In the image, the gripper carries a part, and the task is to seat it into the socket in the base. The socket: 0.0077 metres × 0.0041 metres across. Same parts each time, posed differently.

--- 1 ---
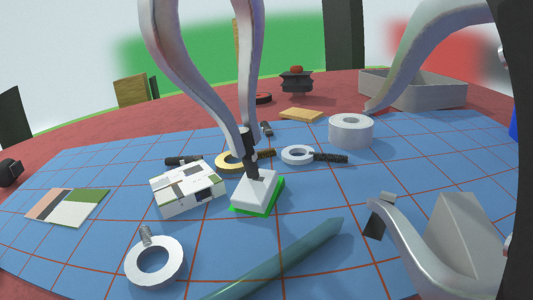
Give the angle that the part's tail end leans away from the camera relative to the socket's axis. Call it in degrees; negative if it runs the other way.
3.1
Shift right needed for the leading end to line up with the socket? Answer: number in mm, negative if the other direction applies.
2.8
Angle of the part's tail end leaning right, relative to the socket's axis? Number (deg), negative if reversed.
2.1
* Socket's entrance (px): (258, 178)
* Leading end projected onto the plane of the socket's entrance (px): (253, 177)
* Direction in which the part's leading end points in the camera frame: [0.15, 0.79, 0.59]

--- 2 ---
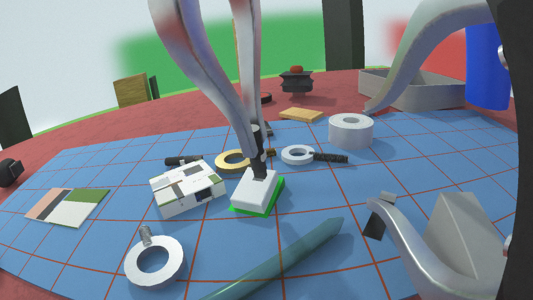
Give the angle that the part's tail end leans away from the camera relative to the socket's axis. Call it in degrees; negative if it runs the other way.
-0.7
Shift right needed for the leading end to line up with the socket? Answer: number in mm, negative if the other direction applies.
-1.9
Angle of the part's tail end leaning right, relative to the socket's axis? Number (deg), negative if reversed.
3.1
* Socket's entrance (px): (258, 178)
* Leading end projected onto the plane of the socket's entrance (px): (262, 182)
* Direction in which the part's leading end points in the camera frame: [0.12, 0.76, 0.64]

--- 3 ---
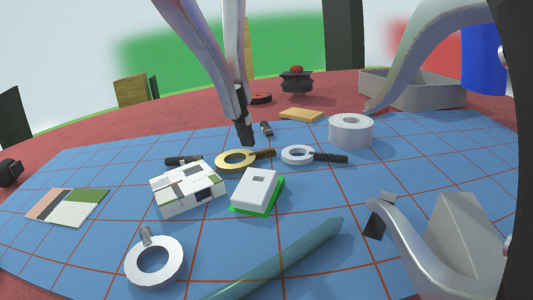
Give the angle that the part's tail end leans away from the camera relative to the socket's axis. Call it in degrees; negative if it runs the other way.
0.0
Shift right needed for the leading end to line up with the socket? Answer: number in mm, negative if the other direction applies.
0.0
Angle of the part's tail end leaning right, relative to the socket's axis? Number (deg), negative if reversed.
0.0
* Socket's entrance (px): (258, 178)
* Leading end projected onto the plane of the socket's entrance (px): (258, 178)
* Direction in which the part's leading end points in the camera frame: [0.18, 0.75, 0.63]

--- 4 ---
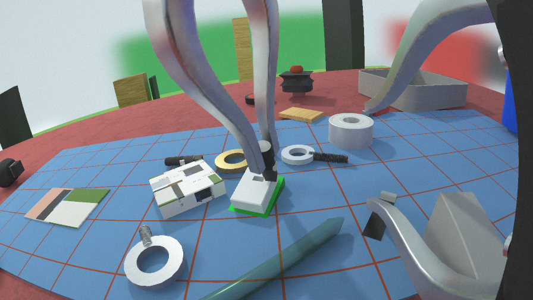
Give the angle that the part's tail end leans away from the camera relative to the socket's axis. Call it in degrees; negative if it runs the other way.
-15.9
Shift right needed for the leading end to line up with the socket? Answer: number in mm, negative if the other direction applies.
-8.0
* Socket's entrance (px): (258, 178)
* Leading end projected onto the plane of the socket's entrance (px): (271, 179)
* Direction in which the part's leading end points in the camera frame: [0.14, 0.55, 0.82]

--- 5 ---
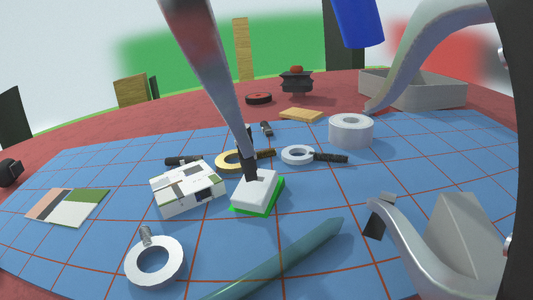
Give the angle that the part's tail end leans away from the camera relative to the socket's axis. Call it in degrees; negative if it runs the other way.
4.8
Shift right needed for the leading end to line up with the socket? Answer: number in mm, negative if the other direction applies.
4.4
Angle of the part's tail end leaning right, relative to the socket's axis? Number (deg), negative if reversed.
5.3
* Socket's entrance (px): (258, 178)
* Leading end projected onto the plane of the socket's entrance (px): (253, 186)
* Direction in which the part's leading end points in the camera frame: [0.11, 0.82, 0.56]

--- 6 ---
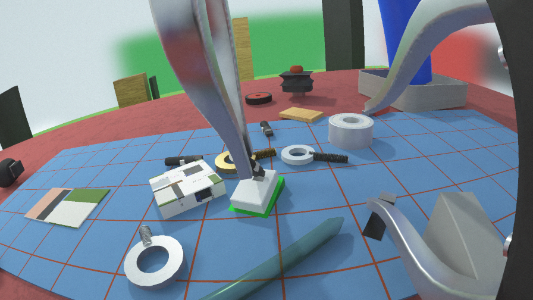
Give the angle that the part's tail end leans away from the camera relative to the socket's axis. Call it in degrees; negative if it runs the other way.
-25.1
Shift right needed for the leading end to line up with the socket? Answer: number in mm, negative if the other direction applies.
-1.9
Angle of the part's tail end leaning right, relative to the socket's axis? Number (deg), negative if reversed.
-15.3
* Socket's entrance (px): (258, 178)
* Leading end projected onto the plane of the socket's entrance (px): (260, 174)
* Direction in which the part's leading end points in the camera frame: [0.32, 0.34, 0.88]

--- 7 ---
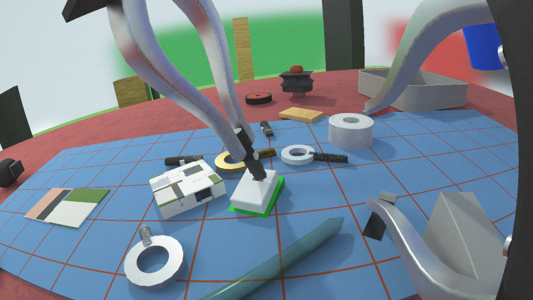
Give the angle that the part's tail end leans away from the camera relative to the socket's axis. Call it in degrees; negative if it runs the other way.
8.5
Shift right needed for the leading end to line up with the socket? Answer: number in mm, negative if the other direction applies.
-2.1
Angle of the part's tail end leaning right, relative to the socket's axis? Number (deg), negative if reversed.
-12.5
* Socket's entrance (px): (258, 178)
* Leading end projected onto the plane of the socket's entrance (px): (262, 179)
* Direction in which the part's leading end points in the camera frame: [0.41, 0.76, 0.51]

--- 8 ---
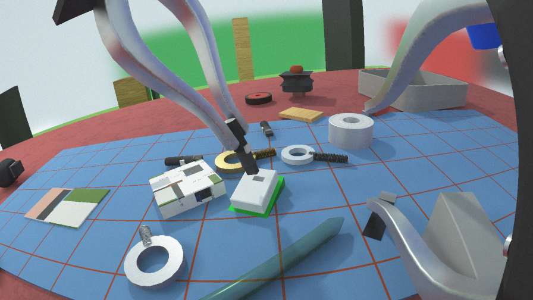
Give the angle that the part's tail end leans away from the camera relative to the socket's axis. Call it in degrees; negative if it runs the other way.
15.6
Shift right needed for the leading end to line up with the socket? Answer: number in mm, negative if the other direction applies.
2.1
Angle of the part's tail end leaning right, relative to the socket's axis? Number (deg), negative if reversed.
-8.1
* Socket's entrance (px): (258, 178)
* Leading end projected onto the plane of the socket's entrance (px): (256, 182)
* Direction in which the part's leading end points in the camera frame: [0.36, 0.84, 0.41]
